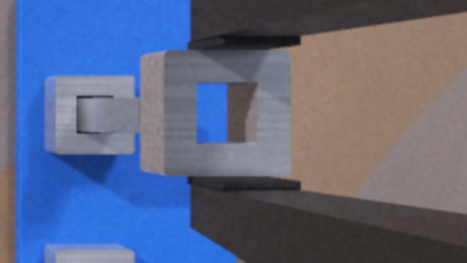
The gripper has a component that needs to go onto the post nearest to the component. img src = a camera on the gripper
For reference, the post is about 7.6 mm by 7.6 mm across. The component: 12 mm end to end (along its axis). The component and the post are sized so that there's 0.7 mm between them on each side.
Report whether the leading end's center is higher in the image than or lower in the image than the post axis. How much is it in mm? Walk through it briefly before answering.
Leading end at [198, 113], post at [124, 115]
Gap along the axis ≈ 60.0 mm
Pushed straight on, it lands at [100, 112]
Its miss has a component of 2.5 px up in the image
Scale that way ≈ 4.68 px/mm
Offset = 2.5 / 4.68 = 0.5 mm
So: Higher, 0.5 mm

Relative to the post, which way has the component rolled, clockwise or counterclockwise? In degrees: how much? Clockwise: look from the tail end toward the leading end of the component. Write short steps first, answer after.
Across its leading end, its midline runs from [198, 54] to [198, 171]
Matched to the post, that would run from [198, 54] to [198, 171]
So it's rolled about 0°
So: 0 degrees

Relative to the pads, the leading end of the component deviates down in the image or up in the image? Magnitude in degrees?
0 degrees

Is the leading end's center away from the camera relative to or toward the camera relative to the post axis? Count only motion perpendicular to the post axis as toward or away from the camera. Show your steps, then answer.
Leading end at [198, 113], post at [124, 115]
Gap along the axis ≈ 60.0 mm
Pushed straight on, it lands at [100, 112]
Its miss has a component of 24.2 px toward the camera
Scale that way ≈ 4.67 px/mm
Offset = 24.2 / 4.67 = 5.2 mm
So: Toward

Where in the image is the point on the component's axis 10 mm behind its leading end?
[221, 113]

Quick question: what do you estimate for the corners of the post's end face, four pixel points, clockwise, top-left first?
[110, 100], [139, 100], [139, 129], [110, 129]

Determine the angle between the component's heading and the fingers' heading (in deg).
0 degrees
